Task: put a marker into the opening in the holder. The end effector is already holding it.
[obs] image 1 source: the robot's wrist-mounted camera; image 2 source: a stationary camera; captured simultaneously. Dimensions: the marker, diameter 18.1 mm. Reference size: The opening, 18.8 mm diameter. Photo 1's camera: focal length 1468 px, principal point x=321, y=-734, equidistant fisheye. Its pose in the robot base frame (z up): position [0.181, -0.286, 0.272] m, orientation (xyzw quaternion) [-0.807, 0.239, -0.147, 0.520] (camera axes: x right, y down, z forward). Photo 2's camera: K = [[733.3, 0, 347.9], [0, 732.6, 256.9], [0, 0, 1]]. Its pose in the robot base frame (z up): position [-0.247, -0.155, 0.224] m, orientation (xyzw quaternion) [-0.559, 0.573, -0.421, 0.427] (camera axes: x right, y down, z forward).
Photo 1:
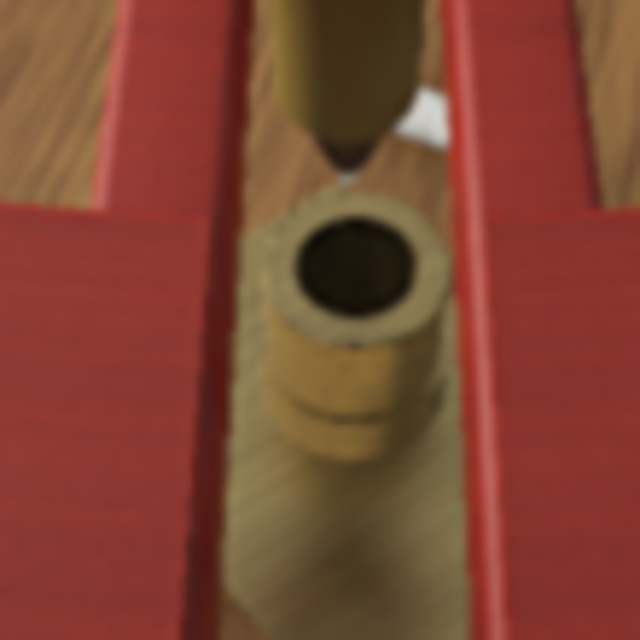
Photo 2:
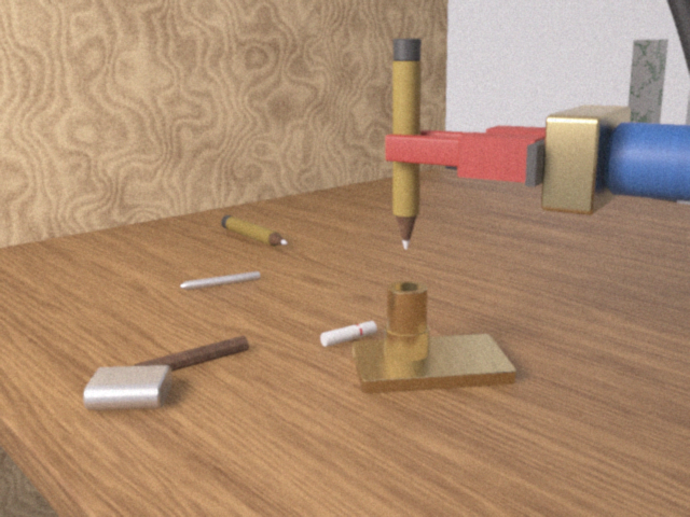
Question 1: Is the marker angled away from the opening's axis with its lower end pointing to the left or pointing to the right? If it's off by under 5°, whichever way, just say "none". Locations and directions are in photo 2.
none
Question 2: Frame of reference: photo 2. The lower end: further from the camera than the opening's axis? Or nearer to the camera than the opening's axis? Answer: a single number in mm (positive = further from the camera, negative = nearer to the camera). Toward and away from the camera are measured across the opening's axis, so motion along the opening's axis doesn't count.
-1.1
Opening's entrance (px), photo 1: x=356, y=266
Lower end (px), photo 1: x=347, y=179
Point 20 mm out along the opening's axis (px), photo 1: x=357, y=207
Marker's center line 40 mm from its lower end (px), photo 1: x=348, y=16
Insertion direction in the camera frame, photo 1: [0.01, 0.91, 0.42]
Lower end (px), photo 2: x=406, y=248
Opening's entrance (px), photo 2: x=407, y=287
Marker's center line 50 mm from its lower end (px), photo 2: x=406, y=176
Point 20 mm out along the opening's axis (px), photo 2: x=407, y=259
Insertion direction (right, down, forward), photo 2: [0.02, 0.96, 0.28]
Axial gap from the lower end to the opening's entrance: 28.1 mm
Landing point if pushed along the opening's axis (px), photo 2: x=406, y=287
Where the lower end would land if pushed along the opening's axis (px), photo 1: x=347, y=265
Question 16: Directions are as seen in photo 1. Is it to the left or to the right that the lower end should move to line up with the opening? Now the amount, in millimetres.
Right, 1.3 mm
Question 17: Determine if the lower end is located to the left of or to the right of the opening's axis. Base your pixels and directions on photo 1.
Left
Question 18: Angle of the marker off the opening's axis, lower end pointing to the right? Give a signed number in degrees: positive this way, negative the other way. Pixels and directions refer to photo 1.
0
